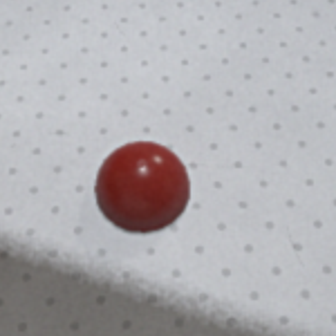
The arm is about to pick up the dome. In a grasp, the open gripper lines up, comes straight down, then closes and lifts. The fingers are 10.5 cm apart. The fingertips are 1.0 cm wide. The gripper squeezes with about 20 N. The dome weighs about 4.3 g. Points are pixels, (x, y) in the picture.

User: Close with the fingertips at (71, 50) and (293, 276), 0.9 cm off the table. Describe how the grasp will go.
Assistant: It slips out of the fingers as they lift.
